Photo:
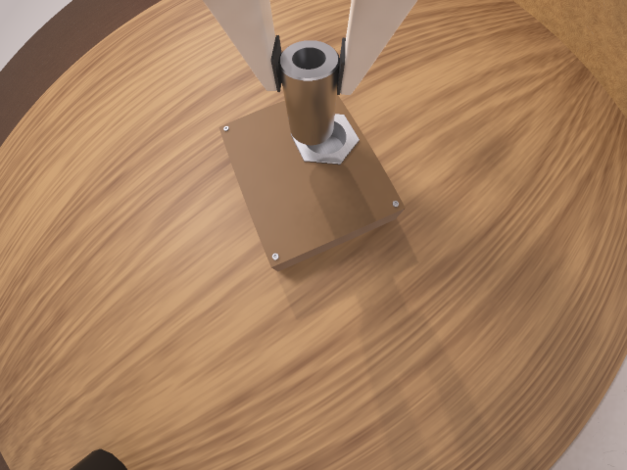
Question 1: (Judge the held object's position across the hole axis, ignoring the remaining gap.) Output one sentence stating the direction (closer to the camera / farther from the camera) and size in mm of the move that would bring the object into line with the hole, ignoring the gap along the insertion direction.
Move it 6 mm farther from the camera.
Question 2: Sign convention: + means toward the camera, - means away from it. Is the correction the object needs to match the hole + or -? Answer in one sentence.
The correction is -.
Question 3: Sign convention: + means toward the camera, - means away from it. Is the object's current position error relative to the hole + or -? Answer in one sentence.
The error is +.
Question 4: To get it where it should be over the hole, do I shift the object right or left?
right
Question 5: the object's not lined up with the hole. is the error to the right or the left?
to the left
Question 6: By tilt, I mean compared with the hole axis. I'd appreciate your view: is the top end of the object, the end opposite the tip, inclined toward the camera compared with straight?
Yes
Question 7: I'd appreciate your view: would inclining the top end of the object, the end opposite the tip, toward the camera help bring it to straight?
No
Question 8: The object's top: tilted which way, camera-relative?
Toward the camera.
